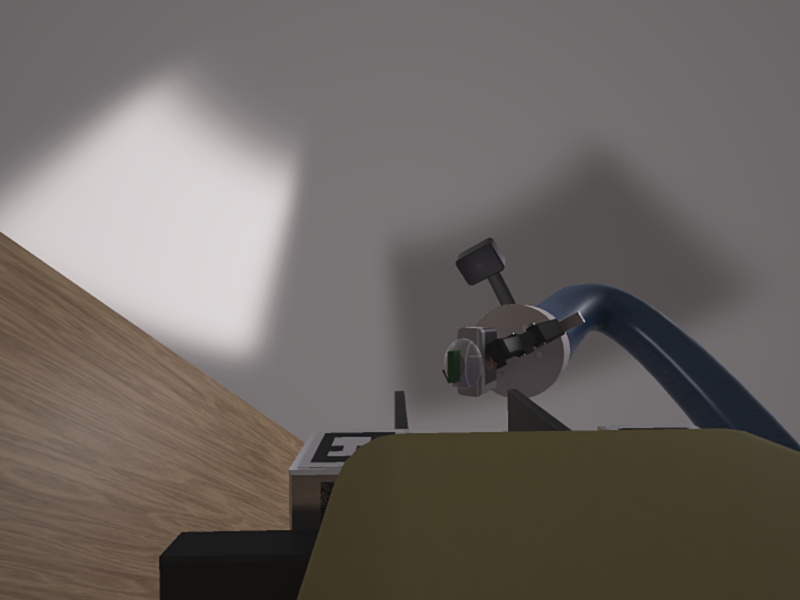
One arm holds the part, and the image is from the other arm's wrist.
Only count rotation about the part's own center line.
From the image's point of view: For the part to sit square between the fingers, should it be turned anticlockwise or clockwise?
Anticlockwise
